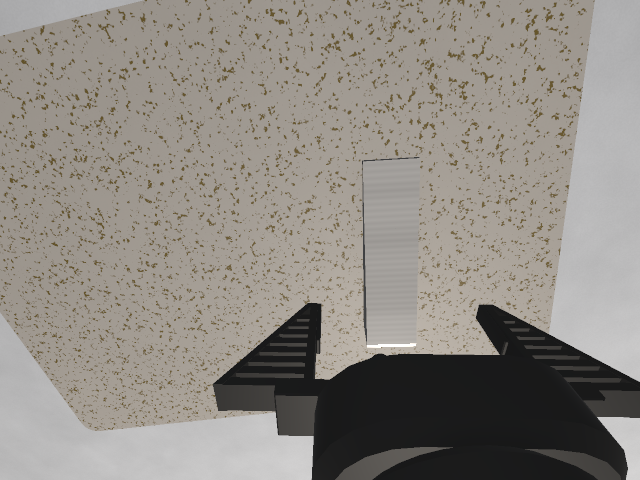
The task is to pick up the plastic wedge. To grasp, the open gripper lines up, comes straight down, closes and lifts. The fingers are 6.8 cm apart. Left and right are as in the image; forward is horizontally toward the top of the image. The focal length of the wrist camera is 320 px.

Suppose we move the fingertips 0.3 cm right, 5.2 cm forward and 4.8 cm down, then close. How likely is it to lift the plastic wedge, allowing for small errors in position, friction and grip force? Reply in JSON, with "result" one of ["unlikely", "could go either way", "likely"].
{"result": "could go either way"}
